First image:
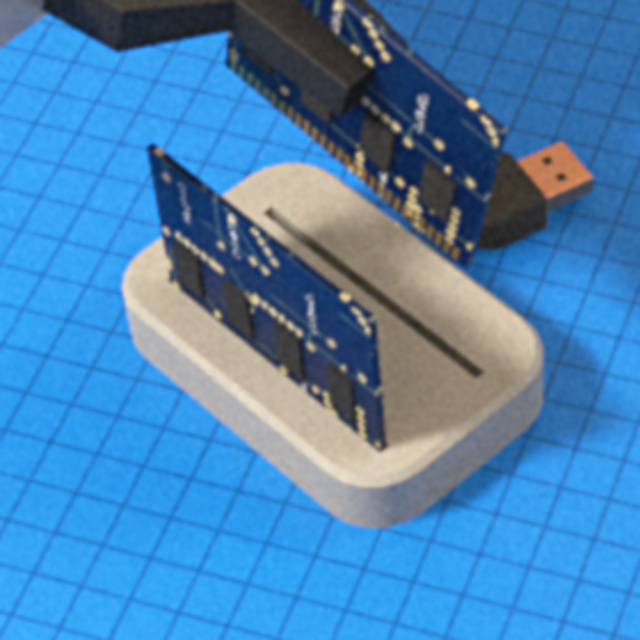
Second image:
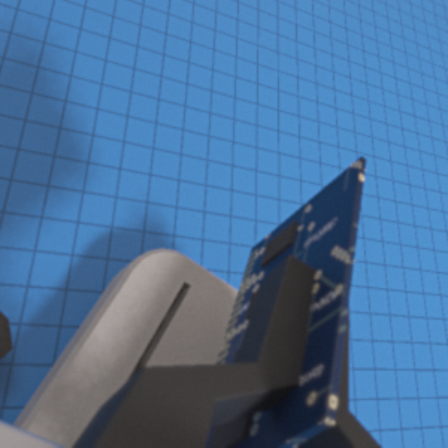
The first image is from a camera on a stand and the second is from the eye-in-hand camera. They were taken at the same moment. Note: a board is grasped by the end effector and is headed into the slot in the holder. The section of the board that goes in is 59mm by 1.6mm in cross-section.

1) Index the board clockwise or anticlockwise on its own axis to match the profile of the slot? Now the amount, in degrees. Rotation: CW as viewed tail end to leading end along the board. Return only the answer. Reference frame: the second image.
4 degrees clockwise

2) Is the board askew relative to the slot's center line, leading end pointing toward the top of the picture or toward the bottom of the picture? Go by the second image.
Down

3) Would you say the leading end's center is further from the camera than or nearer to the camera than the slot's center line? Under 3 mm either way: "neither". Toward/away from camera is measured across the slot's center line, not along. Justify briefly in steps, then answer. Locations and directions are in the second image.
The second image: leading end at [221, 356], slot at [128, 387]
The first image: leading end at [347, 164], slot at [370, 290]
Let g be the gap along the axis, d the offset away from the second image's camera, and s the offset downward in the second image
s ≈ 2.2 mm
In the second image it looks 18.3 mm out along the axis: 0.35 g + 0.94 d - 0.02 s = 18.3
In the first image it looks 22.7 mm out along the axis: 0.66 g - 0.75 d + 0.01 s = 22.7
Solving: g = 39.7 mm, d = 4.7 mm
=> Further

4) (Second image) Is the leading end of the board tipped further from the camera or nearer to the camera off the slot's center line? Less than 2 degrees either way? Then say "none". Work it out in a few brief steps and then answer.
Leading end at [221, 356]
30 mm back along its center line: [308, 292]
If it were straight, that would be at [297, 323]
The difference has a component of 24.0 px further from the camera
At about 4.5 px/mm, that's 24.0 / 4.5 = 5.3 mm
Its tail end leans asin(5.3 / 30) = 10° that way, so its leading end points nearer to the camera
=> Nearer
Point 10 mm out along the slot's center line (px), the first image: [367, 255]
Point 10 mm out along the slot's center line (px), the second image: [143, 379]
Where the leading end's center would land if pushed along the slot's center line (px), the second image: [148, 388]
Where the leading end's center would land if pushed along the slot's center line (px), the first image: [360, 309]

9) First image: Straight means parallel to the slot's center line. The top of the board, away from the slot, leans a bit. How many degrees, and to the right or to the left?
8° to the right

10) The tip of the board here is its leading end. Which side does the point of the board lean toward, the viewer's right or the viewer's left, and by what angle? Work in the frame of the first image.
The viewer's left, 8°
